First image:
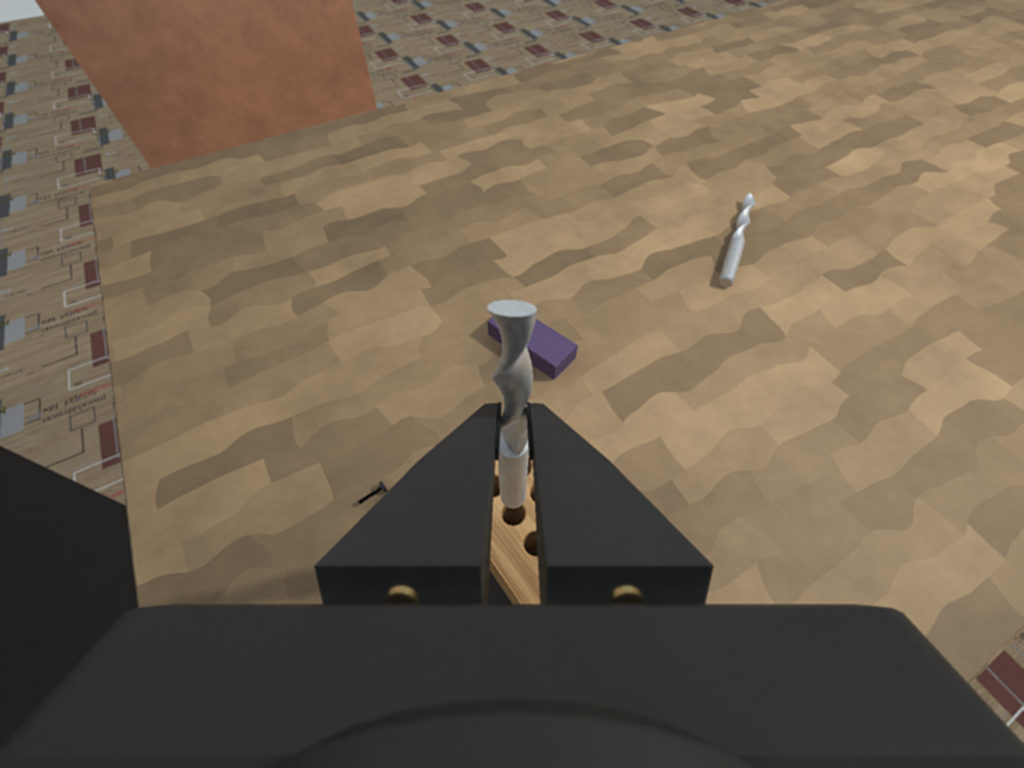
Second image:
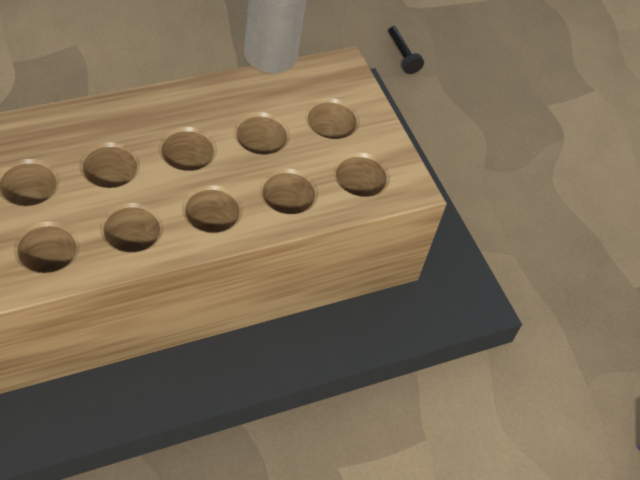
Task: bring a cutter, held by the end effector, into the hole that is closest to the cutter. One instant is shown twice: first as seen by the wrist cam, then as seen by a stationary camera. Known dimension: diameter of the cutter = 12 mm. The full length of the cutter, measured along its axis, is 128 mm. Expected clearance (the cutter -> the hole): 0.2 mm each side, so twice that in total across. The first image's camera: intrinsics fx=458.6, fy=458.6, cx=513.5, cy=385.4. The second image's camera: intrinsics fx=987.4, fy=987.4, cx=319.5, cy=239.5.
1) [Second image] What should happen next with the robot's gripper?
It's lined up and straight, so guide it straight in.
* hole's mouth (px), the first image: x=513, y=513
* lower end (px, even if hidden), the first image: x=513, y=496
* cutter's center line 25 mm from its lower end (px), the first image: x=513, y=476
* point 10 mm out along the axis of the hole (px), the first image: x=513, y=507
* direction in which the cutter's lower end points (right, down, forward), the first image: [0.00, 0.55, 0.83]
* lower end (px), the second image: x=270, y=57
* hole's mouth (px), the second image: x=262, y=133
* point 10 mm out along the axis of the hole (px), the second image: x=265, y=104
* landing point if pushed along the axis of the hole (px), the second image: x=261, y=133
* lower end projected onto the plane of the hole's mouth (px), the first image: x=513, y=513
